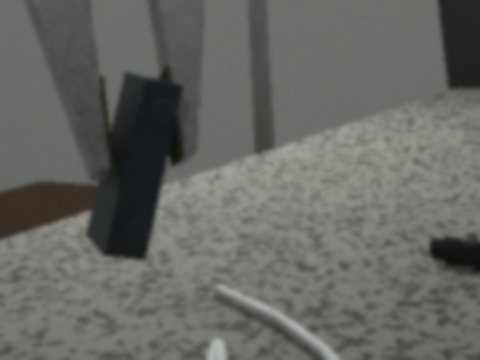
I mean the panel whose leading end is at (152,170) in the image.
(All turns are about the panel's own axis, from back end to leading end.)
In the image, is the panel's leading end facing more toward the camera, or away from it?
toward

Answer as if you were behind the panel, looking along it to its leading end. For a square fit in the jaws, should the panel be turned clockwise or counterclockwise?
clockwise

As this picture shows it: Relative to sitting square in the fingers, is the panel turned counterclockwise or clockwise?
clockwise
